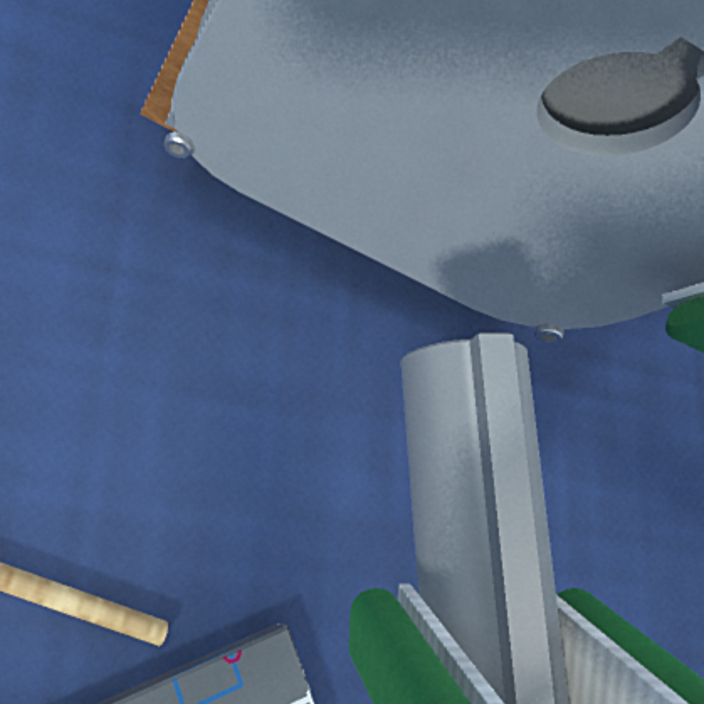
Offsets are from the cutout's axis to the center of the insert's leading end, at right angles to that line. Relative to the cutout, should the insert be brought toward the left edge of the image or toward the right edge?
It should be brought toward the right edge.
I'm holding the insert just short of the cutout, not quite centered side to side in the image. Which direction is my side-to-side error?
Leftward.
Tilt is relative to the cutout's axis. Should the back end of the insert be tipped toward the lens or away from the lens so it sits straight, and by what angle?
Toward the lens, 13°
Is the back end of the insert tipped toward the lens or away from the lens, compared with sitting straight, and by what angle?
Away from the lens, 13°
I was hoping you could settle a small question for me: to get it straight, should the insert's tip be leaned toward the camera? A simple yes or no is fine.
No
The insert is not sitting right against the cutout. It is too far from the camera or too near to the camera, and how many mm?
Too far from the camera, by 11.7 mm.
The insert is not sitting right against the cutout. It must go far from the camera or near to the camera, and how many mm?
Near to the camera, by 11.7 mm.
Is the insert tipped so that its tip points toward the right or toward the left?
Its tip points toward the left.
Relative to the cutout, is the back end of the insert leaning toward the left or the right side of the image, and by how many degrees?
Toward the right side, 15 degrees
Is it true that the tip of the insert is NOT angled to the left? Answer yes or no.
no
